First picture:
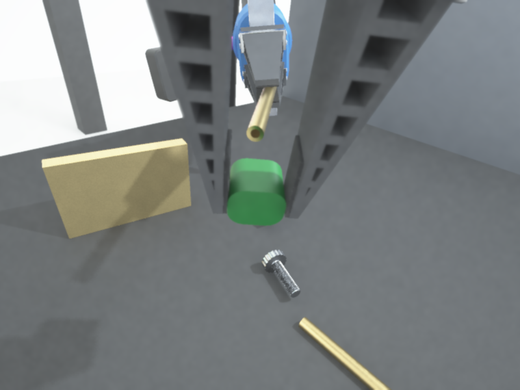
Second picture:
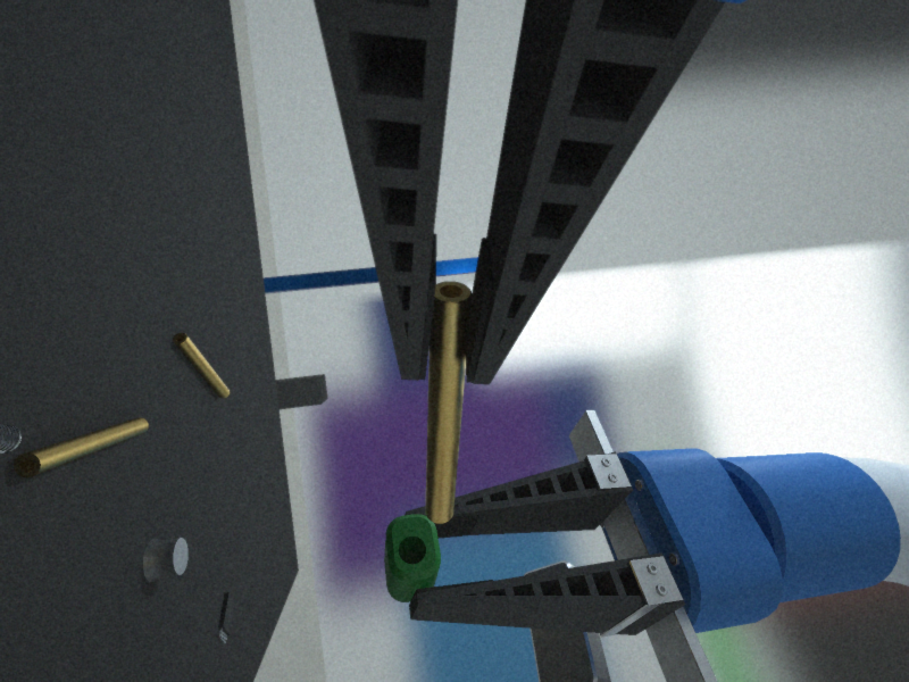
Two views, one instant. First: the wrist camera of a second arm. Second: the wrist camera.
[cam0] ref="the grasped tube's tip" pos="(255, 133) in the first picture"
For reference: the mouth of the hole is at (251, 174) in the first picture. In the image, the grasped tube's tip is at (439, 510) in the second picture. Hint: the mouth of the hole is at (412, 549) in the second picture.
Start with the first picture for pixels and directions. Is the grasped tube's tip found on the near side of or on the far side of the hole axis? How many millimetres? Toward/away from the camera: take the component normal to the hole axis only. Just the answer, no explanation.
8 mm to the near side
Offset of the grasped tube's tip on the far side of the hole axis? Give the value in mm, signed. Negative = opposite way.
-8
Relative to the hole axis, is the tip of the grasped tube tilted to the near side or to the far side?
Near side
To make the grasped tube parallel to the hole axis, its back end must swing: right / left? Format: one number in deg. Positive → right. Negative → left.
-9
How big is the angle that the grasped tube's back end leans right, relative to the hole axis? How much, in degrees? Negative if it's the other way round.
9
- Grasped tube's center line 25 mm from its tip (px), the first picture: (260, 116)
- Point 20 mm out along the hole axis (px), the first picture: (251, 152)
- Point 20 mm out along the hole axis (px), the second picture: (416, 527)
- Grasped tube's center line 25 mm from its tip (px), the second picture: (442, 463)
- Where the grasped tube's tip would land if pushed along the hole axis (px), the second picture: (432, 543)
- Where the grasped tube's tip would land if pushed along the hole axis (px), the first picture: (255, 161)
